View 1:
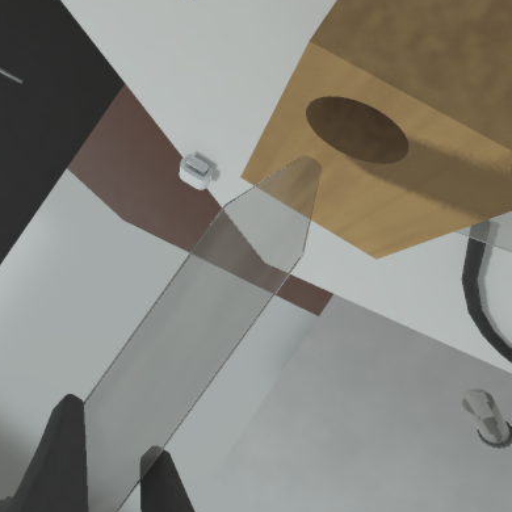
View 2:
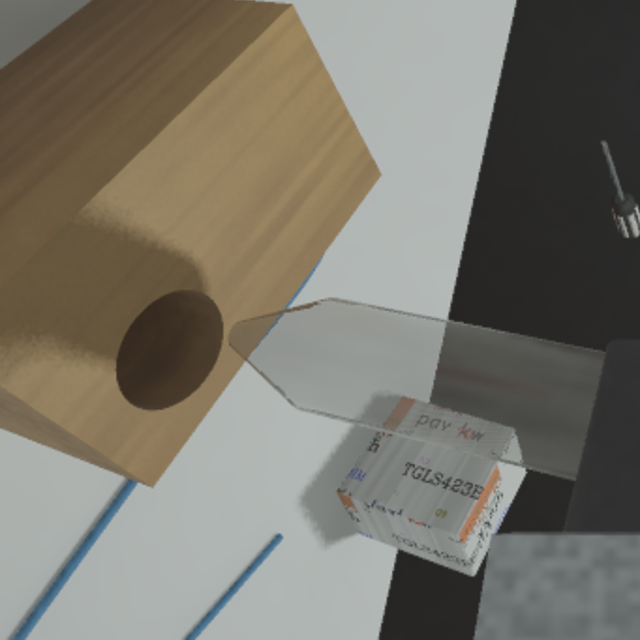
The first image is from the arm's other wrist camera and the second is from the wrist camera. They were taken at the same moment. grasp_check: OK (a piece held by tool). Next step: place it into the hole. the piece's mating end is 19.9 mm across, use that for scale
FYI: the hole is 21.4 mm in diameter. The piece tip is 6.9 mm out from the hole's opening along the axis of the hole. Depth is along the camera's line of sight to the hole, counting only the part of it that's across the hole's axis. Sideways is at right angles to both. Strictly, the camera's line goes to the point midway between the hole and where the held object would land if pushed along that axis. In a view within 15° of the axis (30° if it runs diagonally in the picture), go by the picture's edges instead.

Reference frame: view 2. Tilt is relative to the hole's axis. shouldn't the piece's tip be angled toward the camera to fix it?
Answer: no

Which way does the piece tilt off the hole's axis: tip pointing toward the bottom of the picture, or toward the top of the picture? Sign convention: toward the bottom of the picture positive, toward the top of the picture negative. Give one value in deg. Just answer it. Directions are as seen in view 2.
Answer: 3

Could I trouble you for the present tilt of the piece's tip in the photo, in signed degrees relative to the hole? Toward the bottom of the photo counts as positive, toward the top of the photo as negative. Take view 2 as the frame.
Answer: +3°

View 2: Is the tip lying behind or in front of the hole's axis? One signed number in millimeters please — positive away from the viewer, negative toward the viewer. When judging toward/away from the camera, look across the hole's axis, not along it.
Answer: 5.5

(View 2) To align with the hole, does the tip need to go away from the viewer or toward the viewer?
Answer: toward
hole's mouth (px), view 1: (354, 131)
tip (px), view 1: (311, 162)
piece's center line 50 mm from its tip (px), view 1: (176, 350)
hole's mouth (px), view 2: (173, 349)
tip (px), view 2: (238, 334)
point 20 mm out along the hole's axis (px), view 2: (262, 376)
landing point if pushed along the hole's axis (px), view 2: (209, 326)
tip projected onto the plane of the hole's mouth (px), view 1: (329, 136)

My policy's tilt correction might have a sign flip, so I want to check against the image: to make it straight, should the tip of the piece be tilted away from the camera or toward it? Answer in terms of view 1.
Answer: The tip should be tilted away from the camera.
